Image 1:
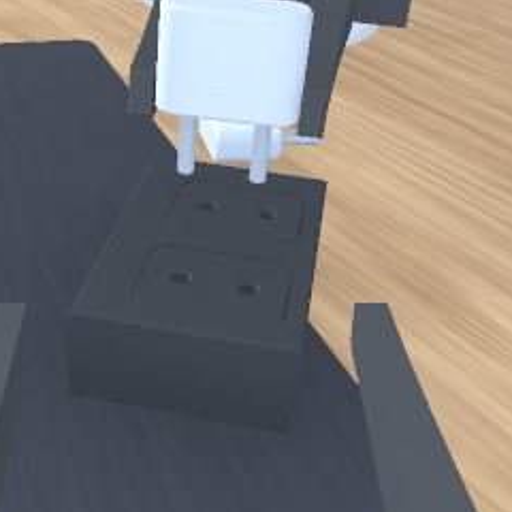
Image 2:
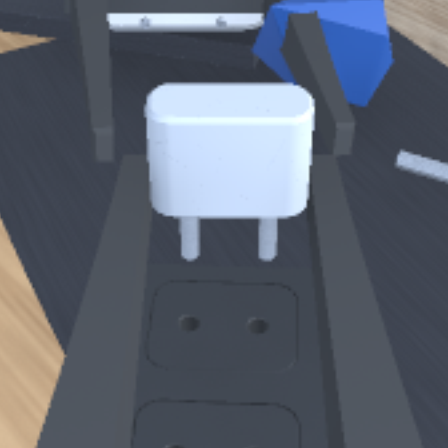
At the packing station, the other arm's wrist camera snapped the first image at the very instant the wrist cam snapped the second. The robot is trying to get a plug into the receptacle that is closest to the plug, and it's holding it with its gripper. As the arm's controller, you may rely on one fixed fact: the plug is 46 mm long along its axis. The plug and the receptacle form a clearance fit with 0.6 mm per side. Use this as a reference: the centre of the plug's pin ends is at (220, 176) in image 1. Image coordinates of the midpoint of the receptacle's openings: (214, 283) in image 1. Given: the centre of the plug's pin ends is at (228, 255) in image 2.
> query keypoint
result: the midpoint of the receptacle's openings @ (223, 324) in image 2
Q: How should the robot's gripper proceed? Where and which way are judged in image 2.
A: Roll the plug 3° clockwise, as seen from its top. Move the plug 0.14 cm left and 0.41 cm away from the camera. Then guide it straight in.
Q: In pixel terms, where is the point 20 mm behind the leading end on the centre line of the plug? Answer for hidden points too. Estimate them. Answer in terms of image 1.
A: (227, 105)
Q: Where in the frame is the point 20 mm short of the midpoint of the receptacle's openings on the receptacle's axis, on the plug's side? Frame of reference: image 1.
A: (220, 220)
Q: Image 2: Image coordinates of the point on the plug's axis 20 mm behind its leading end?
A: (229, 193)
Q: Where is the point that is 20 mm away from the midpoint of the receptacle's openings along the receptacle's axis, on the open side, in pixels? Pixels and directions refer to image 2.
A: (223, 274)
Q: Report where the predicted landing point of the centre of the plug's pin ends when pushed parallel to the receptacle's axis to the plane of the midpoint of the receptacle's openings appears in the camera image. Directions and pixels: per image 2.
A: (228, 335)
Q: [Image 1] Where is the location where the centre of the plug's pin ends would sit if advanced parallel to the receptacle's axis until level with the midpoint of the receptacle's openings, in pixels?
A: (211, 274)
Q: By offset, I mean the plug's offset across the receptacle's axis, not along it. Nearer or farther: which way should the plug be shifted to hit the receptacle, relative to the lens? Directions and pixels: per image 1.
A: Nearer
